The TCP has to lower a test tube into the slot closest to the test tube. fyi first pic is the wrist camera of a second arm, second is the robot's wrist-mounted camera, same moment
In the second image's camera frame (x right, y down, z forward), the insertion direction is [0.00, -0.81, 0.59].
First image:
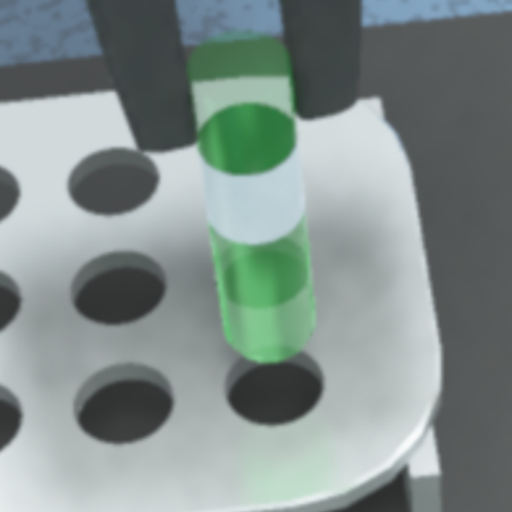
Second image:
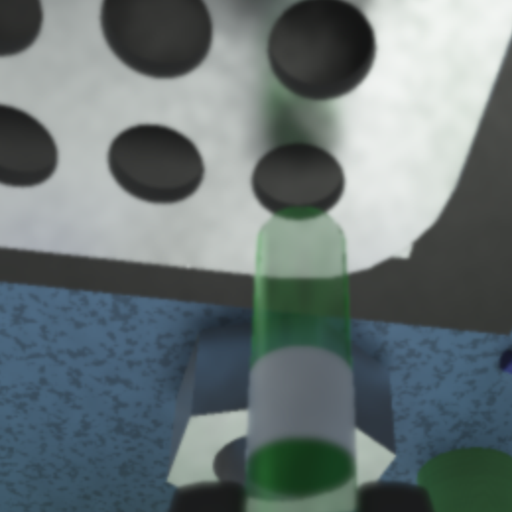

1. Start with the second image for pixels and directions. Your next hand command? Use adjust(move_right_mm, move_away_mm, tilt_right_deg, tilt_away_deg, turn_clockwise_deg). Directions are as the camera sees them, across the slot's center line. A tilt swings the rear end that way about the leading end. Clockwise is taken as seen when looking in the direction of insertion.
adjust(-0.4, 0.1, 0, 0, 0)
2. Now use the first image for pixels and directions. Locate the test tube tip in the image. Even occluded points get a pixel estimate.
[270, 329]
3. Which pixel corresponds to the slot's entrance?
[274, 385]
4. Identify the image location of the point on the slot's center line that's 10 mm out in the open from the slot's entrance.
[266, 326]
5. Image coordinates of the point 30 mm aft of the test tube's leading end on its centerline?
[246, 129]
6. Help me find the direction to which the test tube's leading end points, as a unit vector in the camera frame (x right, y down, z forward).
[0.02, 0.66, 0.75]
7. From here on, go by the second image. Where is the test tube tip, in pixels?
[301, 238]
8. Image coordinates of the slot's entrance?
[298, 183]
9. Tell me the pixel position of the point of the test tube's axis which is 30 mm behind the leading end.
[301, 480]
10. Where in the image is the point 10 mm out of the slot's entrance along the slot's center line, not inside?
[297, 243]
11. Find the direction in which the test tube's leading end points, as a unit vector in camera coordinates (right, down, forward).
[0.00, -0.81, 0.59]
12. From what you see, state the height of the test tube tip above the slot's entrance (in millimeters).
9.3 mm
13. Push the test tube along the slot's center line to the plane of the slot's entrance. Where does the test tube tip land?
[301, 182]
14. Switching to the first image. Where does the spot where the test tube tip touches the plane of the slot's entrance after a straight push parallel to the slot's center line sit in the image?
[277, 383]
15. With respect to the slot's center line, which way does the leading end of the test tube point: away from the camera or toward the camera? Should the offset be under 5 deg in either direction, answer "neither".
neither
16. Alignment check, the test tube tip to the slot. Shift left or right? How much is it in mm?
Left, 0.3 mm
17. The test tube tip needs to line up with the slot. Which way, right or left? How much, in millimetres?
Left, 0.3 mm
